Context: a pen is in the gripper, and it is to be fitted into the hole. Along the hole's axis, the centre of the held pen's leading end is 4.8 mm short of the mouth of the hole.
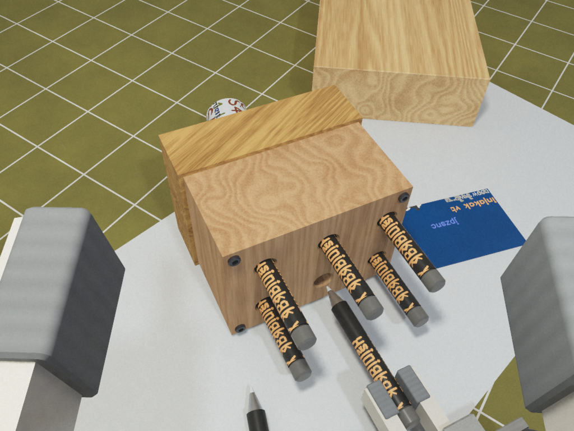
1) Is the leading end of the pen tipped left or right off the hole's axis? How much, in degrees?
0°
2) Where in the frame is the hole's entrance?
(323,280)
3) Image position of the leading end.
(327,286)
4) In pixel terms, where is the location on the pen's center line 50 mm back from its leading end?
(370,357)
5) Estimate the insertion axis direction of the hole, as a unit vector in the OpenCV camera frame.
[-0.44, -0.70, 0.56]
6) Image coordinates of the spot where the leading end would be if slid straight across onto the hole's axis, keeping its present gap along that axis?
(327,286)
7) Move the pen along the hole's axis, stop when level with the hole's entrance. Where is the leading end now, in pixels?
(323,280)
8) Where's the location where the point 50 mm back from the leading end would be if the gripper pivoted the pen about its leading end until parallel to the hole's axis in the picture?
(370,357)
